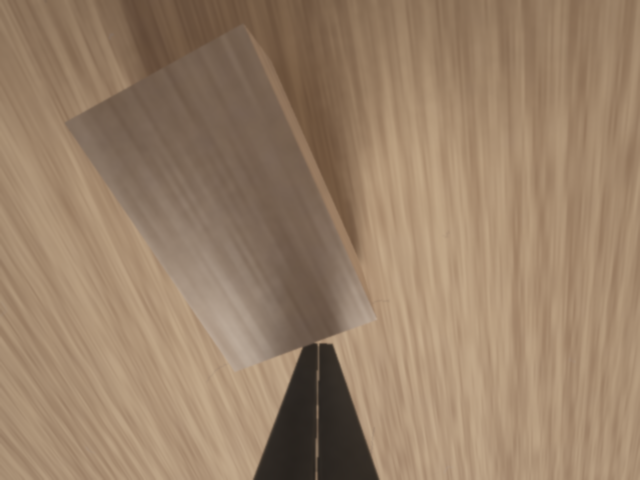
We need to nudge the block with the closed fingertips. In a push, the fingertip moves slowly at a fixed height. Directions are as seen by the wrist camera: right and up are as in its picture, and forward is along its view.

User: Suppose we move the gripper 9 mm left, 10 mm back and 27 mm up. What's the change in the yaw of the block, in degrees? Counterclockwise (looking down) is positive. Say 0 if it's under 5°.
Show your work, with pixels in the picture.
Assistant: The push goes from [318, 364] to [285, 282].
In the picture, it goes mostly up.
The center of mass is at [253, 213].
The push's line passes through the center of mass.
Pushing up, through the center of mass, slides it with almost no turn.
Answer: 0
